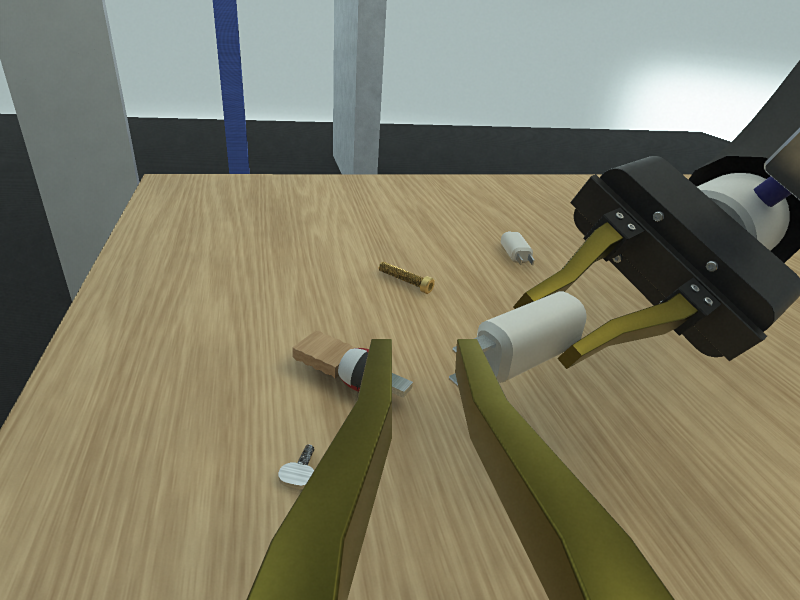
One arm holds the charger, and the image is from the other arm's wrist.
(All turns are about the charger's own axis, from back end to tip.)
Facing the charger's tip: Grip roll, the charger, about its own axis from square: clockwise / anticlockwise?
anticlockwise
